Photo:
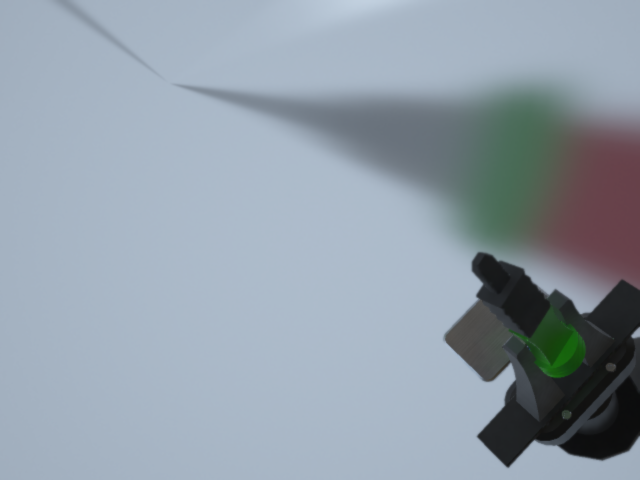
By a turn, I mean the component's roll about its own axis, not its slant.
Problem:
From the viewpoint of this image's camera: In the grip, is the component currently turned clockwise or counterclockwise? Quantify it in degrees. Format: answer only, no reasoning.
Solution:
11 deg counterclockwise
